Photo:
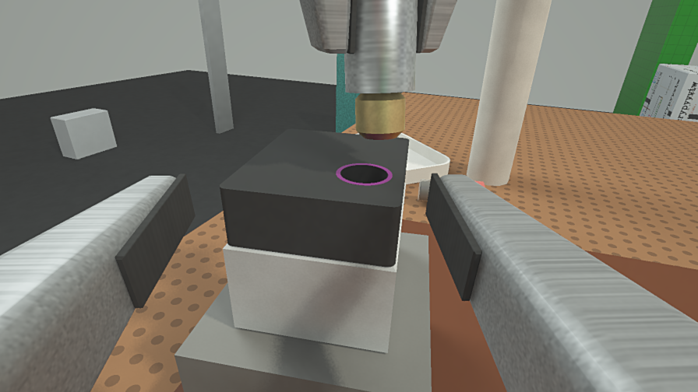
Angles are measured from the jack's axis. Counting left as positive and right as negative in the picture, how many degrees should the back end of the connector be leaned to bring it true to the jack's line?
-4°

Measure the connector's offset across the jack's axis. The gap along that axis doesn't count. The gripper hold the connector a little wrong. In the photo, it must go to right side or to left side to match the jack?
Left side

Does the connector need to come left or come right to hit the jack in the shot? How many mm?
Left, 4 mm

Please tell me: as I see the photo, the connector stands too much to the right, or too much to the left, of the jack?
Too much to the right

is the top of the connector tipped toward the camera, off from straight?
no

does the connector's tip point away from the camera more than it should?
no

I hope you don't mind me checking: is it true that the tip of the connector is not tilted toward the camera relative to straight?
No
